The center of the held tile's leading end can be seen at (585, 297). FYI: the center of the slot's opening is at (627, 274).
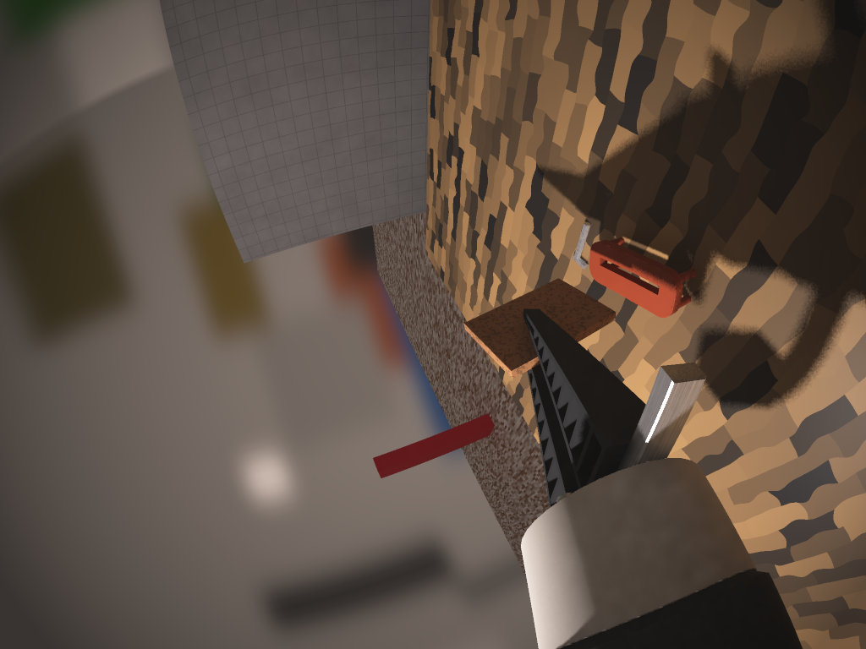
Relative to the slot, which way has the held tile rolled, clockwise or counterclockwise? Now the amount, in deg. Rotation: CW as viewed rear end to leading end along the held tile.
0 degrees
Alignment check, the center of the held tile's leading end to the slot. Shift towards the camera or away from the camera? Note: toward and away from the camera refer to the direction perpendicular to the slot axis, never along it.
Towards
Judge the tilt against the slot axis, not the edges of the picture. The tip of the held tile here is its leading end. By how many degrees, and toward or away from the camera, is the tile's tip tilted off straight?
4 degrees, toward the camera.
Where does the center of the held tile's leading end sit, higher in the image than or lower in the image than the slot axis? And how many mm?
Lower, 3.6 mm
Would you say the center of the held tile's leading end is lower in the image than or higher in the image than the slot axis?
Lower
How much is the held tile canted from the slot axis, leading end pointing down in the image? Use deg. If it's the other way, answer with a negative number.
-6
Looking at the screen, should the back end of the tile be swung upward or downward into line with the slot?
upward
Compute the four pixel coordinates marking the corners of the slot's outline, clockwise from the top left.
(600, 257), (659, 286), (657, 295), (599, 265)
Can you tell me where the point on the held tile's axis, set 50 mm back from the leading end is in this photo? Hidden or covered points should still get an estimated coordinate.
(513, 334)
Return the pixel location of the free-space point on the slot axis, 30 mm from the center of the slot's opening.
(593, 287)
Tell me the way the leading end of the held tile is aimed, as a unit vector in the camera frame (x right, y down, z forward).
[0.89, -0.41, 0.19]
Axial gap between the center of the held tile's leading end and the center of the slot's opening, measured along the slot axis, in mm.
33.2 mm
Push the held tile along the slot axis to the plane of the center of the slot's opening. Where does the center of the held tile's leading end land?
(623, 282)
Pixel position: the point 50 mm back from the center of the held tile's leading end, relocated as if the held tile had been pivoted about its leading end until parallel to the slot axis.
(512, 324)
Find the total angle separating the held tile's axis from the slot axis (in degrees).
7 degrees
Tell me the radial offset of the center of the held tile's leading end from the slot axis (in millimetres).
6.9 mm
